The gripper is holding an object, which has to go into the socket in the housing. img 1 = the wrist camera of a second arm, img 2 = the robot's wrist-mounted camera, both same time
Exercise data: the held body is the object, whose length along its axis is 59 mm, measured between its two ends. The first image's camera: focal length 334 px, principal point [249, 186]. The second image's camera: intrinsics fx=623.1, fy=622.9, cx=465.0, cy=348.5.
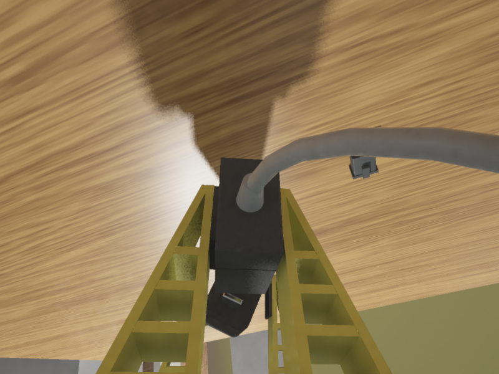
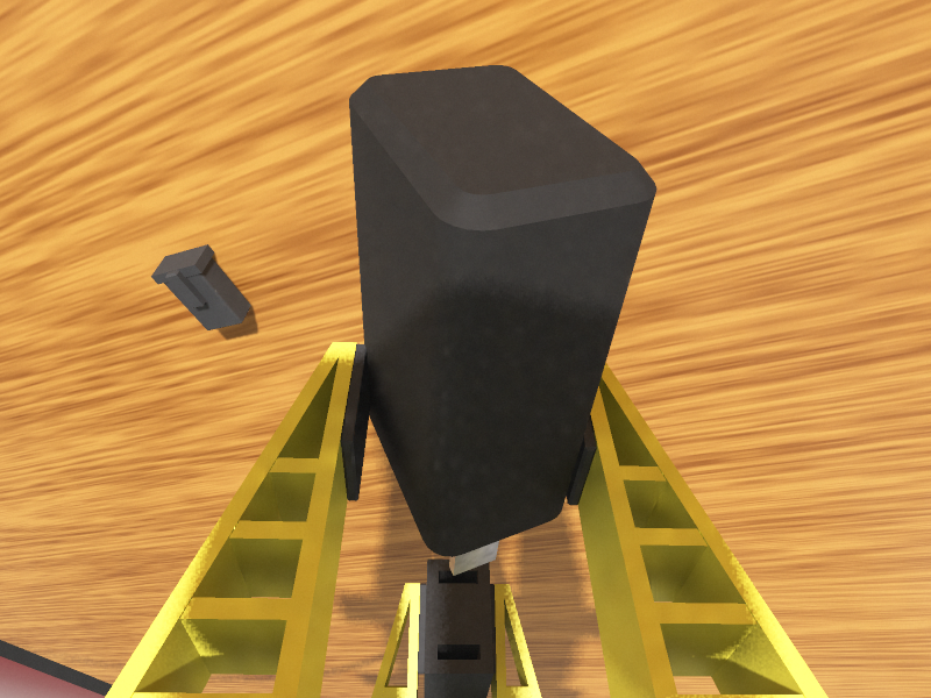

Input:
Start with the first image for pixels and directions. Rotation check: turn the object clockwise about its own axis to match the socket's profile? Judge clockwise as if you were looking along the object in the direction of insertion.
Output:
Yes

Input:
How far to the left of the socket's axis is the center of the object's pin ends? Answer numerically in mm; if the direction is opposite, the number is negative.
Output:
-1.4

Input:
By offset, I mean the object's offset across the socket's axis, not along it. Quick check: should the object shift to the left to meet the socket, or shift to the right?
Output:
It should shift to the left.

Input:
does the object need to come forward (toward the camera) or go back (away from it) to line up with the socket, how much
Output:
forward, 2.8 mm

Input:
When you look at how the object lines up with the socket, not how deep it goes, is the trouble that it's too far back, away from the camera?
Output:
Yes

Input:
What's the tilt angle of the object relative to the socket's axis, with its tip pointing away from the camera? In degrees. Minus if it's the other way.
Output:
-5

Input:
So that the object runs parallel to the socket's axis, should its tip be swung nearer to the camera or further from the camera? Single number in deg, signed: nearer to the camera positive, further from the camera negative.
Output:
-5

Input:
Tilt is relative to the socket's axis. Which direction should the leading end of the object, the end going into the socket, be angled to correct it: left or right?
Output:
left

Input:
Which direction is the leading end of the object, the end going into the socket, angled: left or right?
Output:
right

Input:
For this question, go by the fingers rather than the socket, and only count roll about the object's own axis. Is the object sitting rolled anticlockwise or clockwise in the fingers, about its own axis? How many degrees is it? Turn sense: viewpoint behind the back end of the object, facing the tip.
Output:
Anticlockwise, 23°

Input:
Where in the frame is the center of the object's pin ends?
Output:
[241, 278]

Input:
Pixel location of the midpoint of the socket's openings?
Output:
[241, 253]

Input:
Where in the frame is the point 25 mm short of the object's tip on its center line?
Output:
[236, 292]

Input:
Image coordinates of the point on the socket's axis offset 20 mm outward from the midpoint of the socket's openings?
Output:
[236, 278]

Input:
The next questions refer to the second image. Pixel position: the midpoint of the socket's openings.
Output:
[458, 613]

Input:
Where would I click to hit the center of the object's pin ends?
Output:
[453, 526]

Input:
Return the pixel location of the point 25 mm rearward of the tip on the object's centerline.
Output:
[464, 408]

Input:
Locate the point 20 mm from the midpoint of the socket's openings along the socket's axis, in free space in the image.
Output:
[464, 566]

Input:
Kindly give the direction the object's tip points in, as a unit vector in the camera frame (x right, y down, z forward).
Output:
[-0.06, 0.74, 0.67]

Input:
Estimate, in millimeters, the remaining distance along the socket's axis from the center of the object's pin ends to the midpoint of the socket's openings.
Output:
28.0 mm

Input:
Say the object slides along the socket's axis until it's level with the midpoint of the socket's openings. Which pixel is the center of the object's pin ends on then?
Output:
[448, 598]

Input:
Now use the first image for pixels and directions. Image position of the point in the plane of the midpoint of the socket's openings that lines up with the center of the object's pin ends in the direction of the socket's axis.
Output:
[248, 243]

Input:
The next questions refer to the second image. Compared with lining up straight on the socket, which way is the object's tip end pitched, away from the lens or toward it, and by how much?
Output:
Toward the lens, 6°

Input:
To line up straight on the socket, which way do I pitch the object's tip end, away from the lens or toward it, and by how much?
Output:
Away from the lens, 6°

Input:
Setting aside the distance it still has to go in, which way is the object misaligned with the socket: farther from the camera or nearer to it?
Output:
Farther
